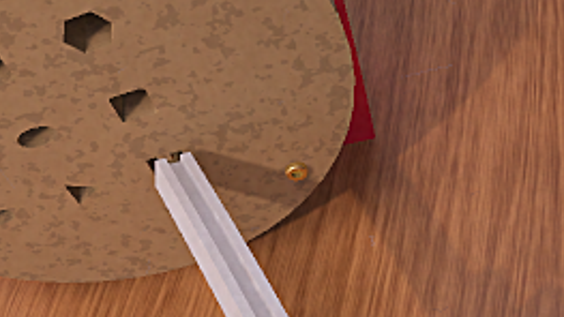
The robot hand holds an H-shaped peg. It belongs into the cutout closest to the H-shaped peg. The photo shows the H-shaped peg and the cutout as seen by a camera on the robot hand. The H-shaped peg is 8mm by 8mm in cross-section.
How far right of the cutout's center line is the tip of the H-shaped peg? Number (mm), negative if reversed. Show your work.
Tip at (172, 169), cutout at (170, 167)
Gap along the axis ≈ 3.7 mm
Pushed straight in, it lands at (171, 156)
Its miss has a component of 1.9 px right
Scale that way ≈ 4.42 px/mm
Offset = 1.9 / 4.42 = 0.4 mm
Answer: 0.4
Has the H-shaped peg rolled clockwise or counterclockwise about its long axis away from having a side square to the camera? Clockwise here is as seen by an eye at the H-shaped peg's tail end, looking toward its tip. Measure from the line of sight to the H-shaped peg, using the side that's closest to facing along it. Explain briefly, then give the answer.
Across its tip, its midline runs from (155, 173) to (189, 164)
Square to the camera, that would run from (156, 178) to (188, 160)
So it's rolled about 22° clockwise
Answer: clockwise
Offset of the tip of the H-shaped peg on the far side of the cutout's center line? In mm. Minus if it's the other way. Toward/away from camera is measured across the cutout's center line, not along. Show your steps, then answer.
Tip at (172, 169), cutout at (170, 167)
Gap along the axis ≈ 3.7 mm
Pushed straight in, it lands at (171, 156)
Its miss has a component of 10.3 px closer to the camera
Scale that way ≈ 2.88 px/mm
Offset = 10.3 / 2.88 = 3.6 mm
Answer: -3.6
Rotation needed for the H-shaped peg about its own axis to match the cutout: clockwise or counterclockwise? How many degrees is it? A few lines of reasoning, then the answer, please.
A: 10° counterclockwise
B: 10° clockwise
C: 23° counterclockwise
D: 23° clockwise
Across its tip, its midline runs from (155, 173) to (189, 164)
Matched to the cutout, that would run from (156, 178) to (188, 160)
So it's rolled about 23° clockwise
Answer: C
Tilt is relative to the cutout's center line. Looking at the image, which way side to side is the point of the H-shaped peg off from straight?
Left
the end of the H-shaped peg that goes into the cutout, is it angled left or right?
left
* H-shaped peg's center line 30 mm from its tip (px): (229, 268)
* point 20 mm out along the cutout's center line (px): (174, 237)
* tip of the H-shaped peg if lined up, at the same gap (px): (171, 179)
